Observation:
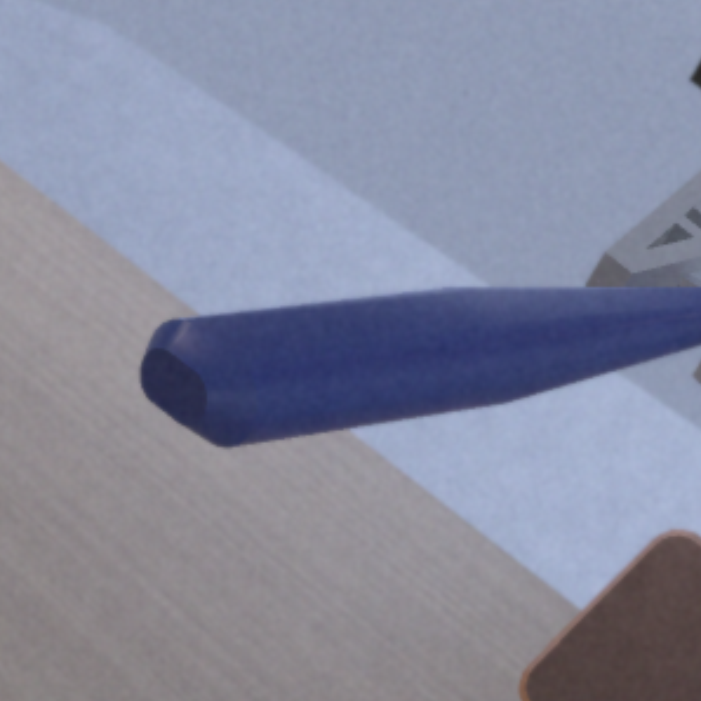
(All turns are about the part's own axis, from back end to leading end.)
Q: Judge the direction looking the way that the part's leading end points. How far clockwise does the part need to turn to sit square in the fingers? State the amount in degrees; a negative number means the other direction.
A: -9

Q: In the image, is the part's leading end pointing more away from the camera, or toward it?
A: Toward
